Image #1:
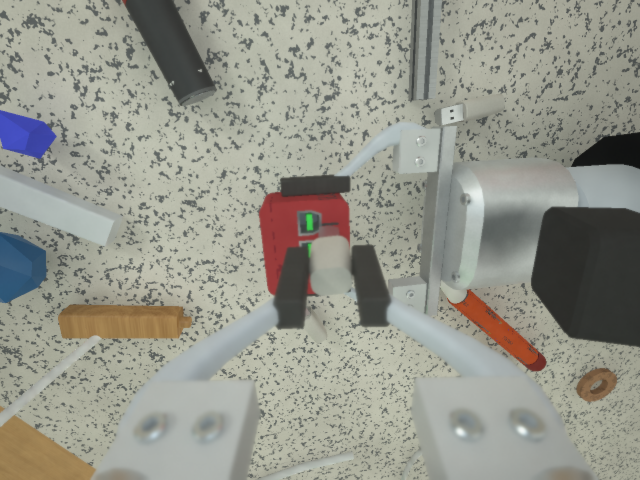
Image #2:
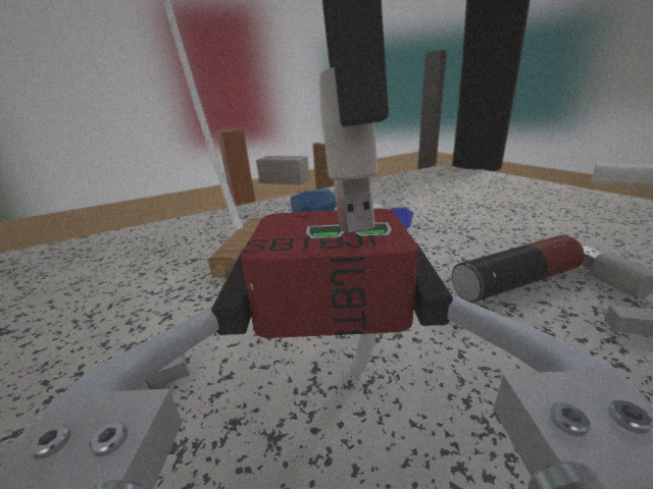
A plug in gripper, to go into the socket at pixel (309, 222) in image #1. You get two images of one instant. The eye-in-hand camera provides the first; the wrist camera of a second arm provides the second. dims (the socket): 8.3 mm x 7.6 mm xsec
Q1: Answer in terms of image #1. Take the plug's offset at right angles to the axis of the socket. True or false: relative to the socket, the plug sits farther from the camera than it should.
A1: True

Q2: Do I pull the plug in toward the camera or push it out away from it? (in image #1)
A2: Pull it in toward the camera, 6 mm.

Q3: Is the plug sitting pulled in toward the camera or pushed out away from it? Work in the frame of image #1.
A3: Pushed out away from the camera, 6 mm.

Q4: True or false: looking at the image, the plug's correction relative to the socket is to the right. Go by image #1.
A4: False

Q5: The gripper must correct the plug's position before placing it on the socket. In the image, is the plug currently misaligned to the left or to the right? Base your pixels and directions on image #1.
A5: To the right

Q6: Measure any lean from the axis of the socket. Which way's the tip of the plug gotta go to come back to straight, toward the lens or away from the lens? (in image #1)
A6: Away

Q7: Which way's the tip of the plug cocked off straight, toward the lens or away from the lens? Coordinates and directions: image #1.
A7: Toward

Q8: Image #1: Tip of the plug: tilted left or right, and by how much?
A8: Right by 7°

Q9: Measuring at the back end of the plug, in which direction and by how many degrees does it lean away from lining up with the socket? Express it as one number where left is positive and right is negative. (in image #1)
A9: +7°

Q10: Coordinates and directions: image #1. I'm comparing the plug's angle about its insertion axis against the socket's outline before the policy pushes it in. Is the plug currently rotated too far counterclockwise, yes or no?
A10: Yes.

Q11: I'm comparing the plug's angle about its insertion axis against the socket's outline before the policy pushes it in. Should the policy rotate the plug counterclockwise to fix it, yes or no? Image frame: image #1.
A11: No.
